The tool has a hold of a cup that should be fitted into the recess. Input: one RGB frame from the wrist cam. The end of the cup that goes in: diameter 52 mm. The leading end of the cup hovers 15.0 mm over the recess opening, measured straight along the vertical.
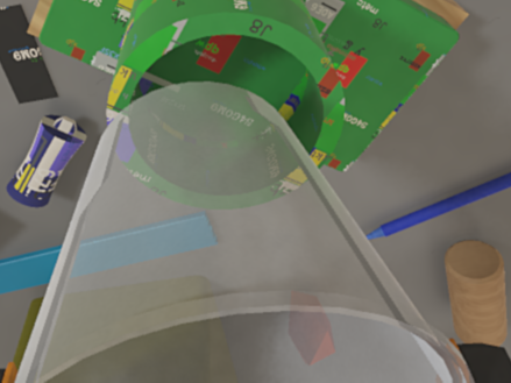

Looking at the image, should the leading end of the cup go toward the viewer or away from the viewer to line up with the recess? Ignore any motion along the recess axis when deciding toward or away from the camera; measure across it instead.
toward

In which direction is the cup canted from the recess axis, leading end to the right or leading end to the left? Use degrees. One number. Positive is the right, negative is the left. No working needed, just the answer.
-5

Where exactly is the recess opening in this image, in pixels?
(226, 122)

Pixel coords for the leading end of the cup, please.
(196, 168)

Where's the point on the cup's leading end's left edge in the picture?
(95, 178)

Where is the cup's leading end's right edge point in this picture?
(294, 159)

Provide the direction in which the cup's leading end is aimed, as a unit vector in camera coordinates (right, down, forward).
[-0.11, -0.53, 0.84]

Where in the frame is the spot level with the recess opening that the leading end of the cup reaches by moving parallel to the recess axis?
(196, 134)
